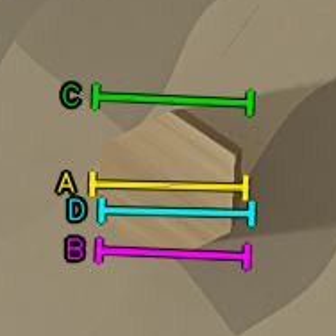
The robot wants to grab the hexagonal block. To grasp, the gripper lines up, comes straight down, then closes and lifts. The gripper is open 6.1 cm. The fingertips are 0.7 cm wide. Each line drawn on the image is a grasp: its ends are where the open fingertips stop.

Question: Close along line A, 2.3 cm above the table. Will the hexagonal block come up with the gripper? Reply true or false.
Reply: true
